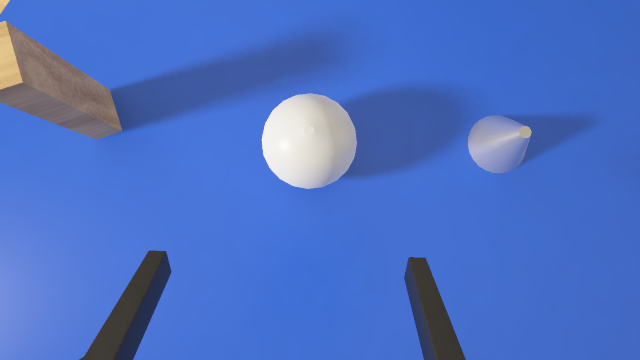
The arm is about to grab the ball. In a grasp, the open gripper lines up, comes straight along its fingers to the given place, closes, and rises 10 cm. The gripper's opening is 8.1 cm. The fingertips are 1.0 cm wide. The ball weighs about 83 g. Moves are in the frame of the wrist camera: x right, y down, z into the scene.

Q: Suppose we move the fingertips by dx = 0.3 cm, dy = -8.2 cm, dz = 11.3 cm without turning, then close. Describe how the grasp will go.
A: It slips out as the fingers close.

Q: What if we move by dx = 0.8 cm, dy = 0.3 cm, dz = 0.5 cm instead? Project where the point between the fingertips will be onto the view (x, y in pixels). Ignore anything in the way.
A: (311, 268)

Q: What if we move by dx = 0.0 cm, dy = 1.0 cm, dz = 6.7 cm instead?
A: (299, 255)

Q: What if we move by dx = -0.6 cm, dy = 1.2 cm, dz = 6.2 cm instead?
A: (286, 260)

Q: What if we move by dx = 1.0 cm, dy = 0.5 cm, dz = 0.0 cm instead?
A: (318, 279)
